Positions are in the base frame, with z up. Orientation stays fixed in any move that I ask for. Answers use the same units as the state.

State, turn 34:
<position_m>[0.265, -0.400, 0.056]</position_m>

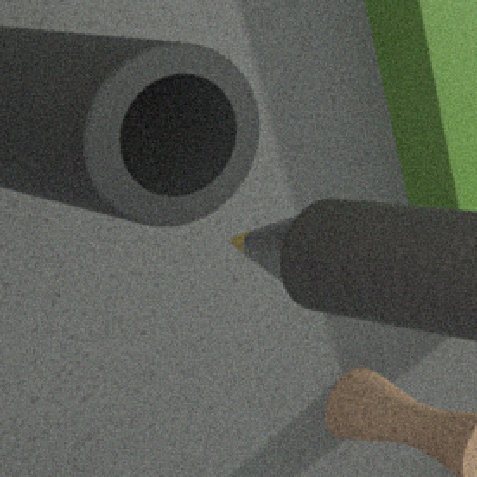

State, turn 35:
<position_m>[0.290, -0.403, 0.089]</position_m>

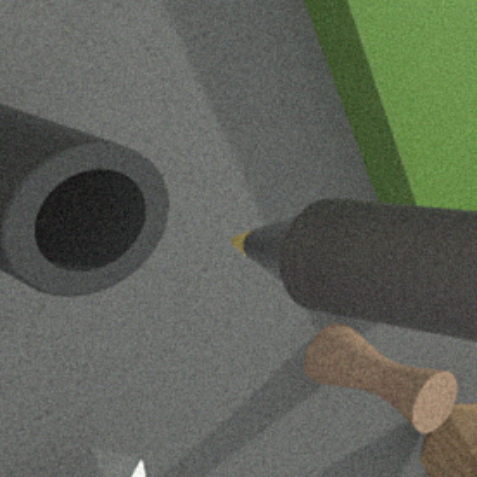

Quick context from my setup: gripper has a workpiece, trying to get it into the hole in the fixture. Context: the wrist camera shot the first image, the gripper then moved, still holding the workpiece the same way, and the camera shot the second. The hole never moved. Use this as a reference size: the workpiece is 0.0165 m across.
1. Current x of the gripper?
0.290

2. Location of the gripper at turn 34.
[0.265, -0.400, 0.056]

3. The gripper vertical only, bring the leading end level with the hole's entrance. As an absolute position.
[0.290, -0.403, 0.054]
